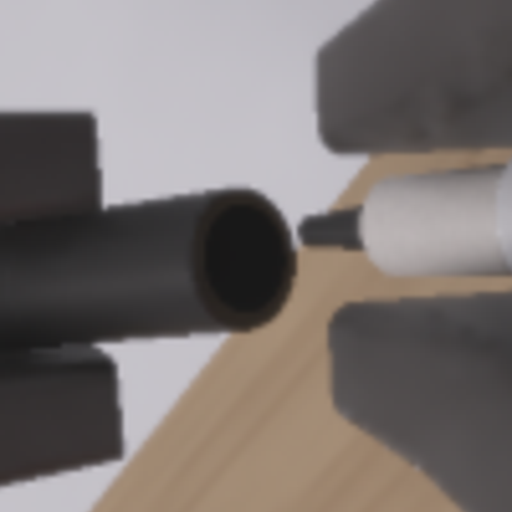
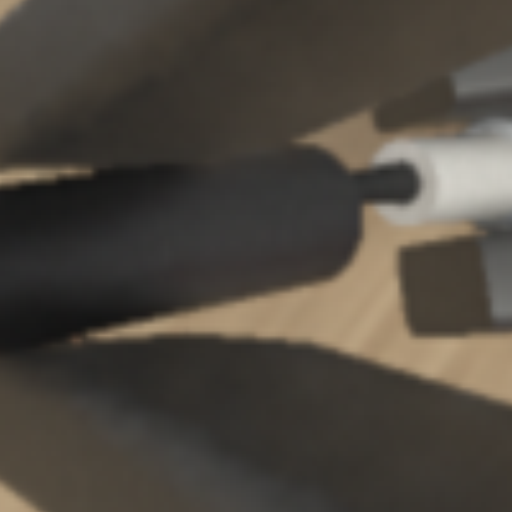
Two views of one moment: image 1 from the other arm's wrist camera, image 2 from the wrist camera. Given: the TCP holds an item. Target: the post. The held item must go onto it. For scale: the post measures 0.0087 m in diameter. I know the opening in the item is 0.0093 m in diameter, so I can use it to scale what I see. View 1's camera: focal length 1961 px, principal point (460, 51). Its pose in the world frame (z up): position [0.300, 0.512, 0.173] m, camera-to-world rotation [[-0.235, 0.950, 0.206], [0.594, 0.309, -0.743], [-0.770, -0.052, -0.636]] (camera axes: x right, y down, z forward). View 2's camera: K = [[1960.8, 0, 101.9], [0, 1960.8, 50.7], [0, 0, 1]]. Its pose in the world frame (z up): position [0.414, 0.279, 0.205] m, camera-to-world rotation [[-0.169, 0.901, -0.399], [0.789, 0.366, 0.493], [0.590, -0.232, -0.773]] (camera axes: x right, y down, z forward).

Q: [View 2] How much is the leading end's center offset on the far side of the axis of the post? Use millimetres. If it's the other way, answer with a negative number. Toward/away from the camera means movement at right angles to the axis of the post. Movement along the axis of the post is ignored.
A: -1.2
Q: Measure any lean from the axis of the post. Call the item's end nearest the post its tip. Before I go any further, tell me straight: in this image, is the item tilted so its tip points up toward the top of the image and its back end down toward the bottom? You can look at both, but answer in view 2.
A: Yes
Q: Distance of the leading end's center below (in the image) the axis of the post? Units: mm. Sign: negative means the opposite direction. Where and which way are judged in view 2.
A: 1.9
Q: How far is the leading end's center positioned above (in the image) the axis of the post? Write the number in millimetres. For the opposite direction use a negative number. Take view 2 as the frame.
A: -1.9
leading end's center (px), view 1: (245, 258)
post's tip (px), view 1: (308, 231)
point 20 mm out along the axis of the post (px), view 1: (152, 240)
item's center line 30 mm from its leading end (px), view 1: (35, 283)
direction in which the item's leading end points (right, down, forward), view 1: [0.74, -0.15, -0.66]
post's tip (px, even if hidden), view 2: (339, 188)
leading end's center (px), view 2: (308, 212)
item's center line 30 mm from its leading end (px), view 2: (65, 256)
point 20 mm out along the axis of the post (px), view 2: (195, 201)
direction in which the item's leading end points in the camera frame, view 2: [0.69, -0.05, 0.72]
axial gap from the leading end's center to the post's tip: 6.6 mm
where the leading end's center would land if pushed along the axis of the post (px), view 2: (353, 208)
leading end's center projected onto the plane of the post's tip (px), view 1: (300, 255)
